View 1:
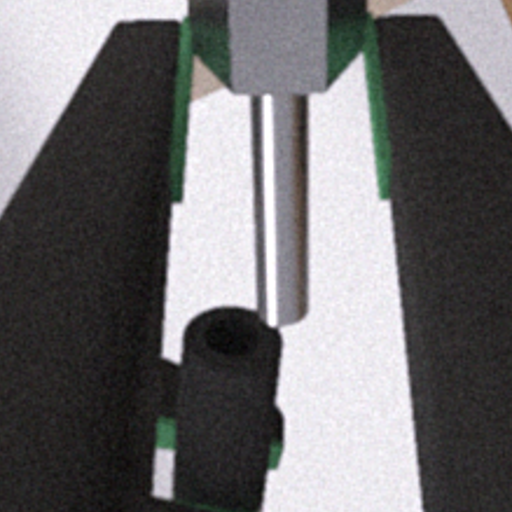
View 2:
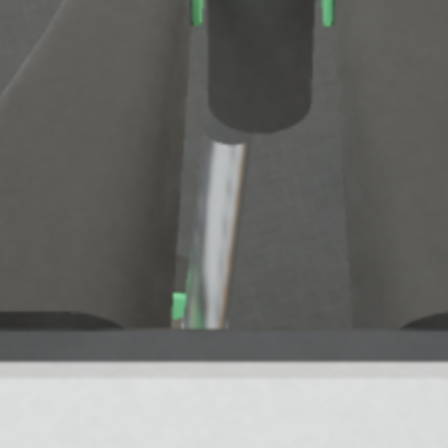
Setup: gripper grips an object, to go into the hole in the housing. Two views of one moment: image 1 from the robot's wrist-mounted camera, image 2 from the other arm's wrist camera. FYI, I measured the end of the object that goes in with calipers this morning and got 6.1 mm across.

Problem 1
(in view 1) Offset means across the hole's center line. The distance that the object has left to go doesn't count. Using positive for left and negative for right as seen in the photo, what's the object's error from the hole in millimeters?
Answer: -5 mm
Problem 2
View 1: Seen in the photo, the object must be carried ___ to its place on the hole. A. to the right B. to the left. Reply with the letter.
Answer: B
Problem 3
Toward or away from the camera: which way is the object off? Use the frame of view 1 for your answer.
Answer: Toward the camera
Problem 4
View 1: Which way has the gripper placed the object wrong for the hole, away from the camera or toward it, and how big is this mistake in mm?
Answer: Toward the camera, 4 mm.
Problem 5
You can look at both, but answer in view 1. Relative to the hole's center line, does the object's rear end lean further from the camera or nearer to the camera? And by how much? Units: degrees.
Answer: nearer, 6°
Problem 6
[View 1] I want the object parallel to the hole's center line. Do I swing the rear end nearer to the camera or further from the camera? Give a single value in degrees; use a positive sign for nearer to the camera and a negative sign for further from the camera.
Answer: -6
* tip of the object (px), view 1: [283, 306]
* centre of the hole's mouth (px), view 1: [233, 336]
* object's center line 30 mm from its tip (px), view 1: [279, 92]
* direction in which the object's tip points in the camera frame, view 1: [0.01, 0.82, 0.57]
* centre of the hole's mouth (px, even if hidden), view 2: [259, 103]
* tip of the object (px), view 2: [228, 131]
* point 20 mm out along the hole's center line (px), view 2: [257, 233]
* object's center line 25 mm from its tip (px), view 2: [208, 293]
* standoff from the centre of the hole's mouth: 8 mm
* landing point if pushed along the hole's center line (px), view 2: [228, 76]
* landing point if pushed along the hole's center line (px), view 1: [276, 362]
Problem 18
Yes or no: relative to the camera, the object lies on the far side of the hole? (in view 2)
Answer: Yes
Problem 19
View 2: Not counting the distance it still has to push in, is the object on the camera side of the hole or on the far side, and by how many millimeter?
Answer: On the far side, 5 mm.
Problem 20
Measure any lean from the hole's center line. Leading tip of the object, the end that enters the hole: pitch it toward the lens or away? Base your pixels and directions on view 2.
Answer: Toward the lens
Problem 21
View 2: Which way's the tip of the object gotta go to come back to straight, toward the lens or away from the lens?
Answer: Toward
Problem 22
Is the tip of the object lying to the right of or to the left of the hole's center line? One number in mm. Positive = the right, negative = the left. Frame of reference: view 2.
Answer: -4
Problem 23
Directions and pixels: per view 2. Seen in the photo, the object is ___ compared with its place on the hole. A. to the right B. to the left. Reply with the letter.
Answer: B
